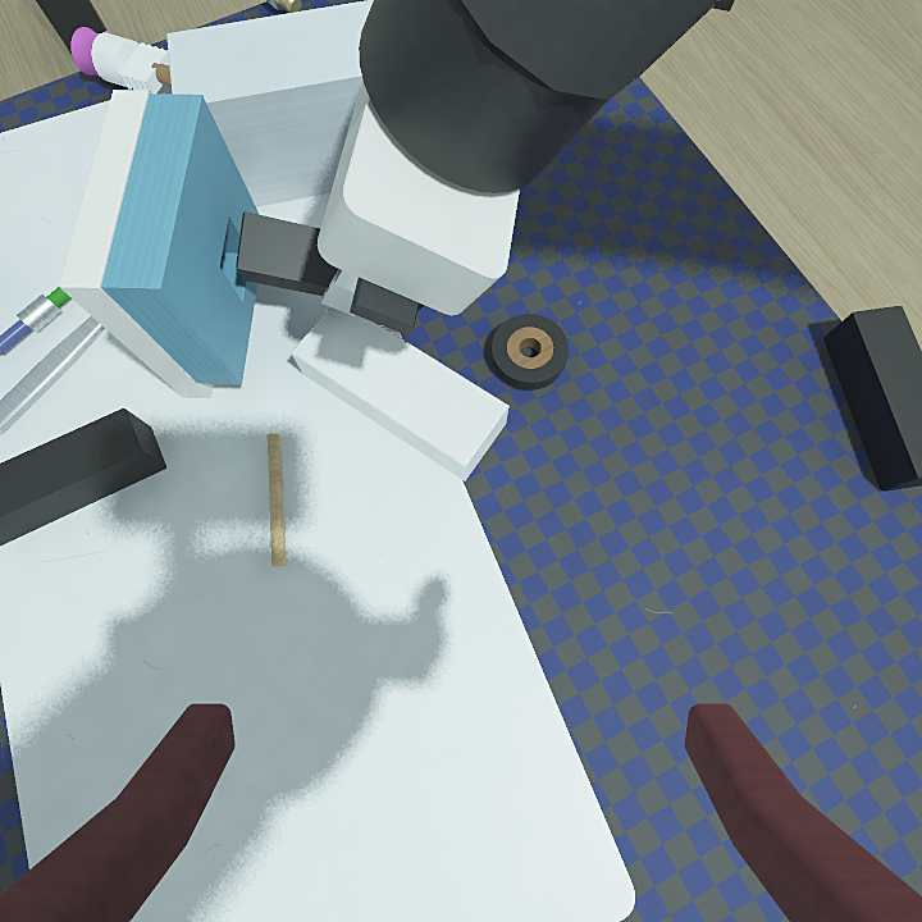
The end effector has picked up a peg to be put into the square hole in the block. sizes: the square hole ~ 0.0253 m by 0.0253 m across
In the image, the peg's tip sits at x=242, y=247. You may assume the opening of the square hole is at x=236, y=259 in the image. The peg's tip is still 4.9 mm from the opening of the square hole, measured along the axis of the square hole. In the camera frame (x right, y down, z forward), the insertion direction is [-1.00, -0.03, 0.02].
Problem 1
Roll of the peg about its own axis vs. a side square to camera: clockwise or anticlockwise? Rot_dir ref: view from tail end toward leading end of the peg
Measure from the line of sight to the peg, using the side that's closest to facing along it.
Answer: Clockwise
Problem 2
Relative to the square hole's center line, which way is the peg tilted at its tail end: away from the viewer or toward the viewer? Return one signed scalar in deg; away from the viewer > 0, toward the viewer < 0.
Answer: 13.0
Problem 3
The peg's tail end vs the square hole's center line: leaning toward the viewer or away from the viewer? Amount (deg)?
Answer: 13.0° away
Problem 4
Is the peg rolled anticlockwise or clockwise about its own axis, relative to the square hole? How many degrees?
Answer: 21.3° anticlockwise
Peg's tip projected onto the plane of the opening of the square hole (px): x=230, y=246
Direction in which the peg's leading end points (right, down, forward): [-0.96, -0.14, -0.25]
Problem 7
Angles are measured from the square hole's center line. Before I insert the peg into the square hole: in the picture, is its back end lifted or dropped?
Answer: Dropped
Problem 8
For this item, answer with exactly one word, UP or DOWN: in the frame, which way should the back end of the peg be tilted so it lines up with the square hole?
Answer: UP
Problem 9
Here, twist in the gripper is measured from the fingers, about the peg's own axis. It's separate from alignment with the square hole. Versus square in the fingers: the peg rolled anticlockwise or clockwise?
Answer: Anticlockwise
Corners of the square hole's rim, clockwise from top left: x=229, y=214, x=250, y=253, x=242, y=301, x=220, y=266
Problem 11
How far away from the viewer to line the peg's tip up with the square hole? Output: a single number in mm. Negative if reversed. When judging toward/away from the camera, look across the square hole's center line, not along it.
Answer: 4.9
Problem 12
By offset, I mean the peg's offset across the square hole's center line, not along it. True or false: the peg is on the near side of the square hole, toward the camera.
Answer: True
